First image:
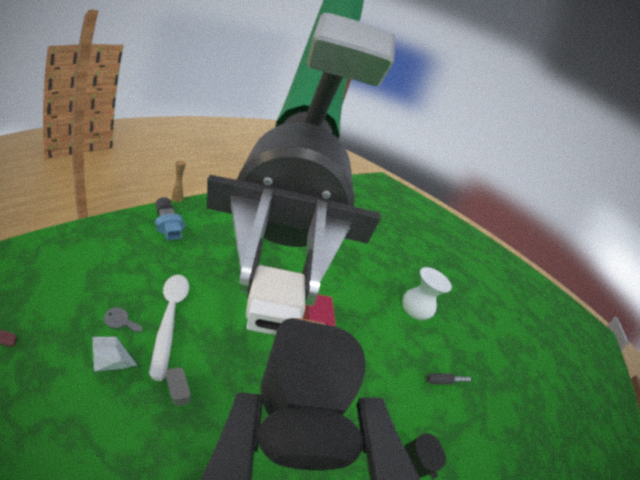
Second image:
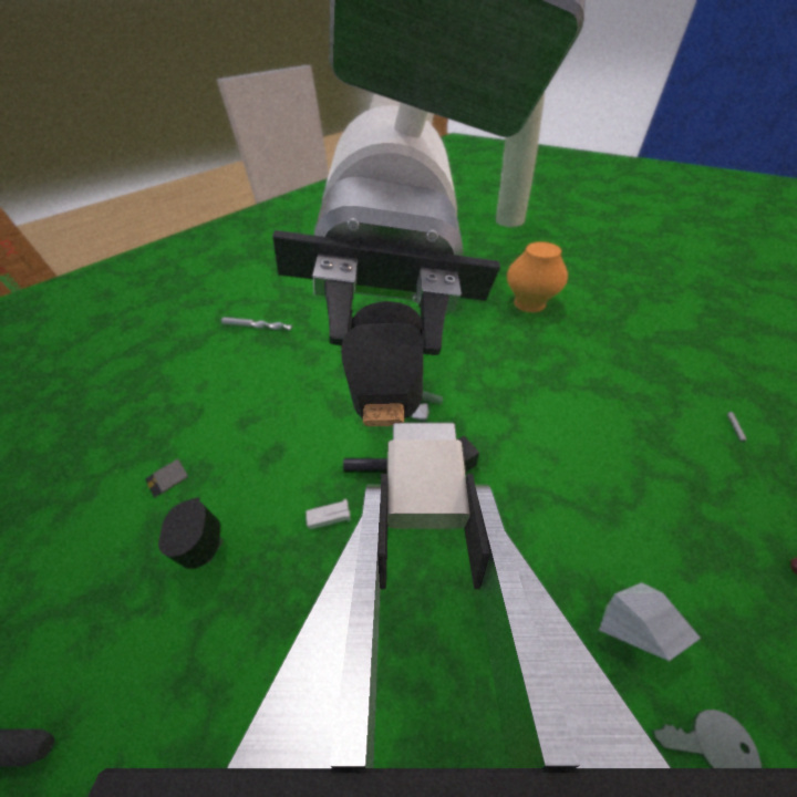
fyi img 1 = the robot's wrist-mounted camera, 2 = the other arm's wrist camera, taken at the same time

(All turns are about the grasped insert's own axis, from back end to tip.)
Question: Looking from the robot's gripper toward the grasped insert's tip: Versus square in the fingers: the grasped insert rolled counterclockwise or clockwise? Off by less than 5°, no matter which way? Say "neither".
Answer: clockwise

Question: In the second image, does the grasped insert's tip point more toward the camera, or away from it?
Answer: toward

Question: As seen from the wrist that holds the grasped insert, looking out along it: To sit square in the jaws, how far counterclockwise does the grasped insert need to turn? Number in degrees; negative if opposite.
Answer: 11

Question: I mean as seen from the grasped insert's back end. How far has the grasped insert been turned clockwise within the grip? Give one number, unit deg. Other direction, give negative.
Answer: 11

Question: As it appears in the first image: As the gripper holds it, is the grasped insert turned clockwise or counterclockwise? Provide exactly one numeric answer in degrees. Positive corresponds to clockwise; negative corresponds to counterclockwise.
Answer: 11
